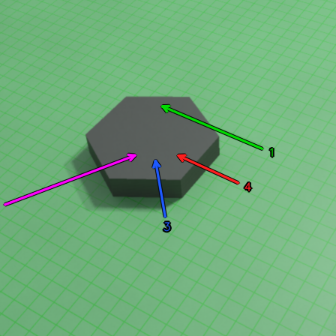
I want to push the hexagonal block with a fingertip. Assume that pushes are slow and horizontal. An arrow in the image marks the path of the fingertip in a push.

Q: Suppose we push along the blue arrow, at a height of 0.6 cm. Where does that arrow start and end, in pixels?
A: From [165, 216] to [155, 161]

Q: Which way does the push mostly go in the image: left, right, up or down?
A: up

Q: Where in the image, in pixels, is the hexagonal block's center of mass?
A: [152, 144]

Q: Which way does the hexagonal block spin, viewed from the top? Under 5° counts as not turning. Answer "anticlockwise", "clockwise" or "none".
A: none
